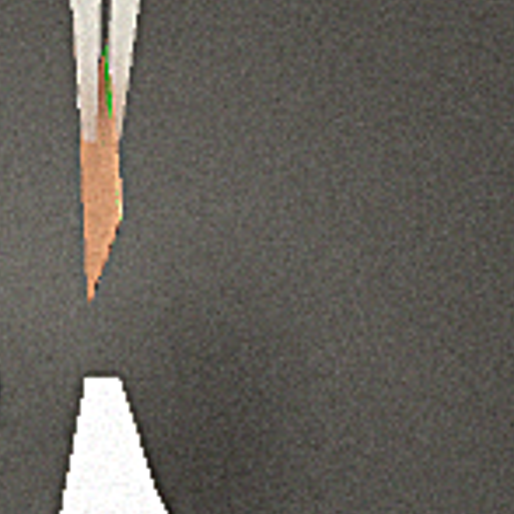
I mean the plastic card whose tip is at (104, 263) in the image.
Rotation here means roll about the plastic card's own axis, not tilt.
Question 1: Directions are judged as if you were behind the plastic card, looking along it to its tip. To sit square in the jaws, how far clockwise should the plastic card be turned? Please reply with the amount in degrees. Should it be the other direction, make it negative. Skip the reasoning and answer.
+9
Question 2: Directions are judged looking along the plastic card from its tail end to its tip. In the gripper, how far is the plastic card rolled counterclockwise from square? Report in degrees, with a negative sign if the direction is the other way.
+9
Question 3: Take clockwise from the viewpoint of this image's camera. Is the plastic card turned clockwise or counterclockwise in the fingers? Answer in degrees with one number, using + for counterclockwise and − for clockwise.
-9
